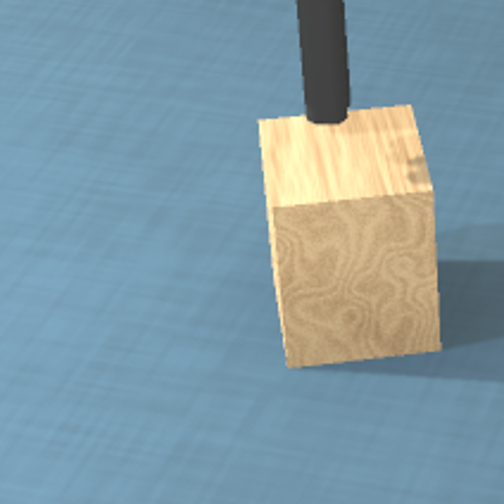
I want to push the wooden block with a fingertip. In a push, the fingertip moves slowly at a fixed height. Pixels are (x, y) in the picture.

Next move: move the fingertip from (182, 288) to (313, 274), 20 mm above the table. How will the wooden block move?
It slides, and turns counterclockwise by about 5° (seen from above).
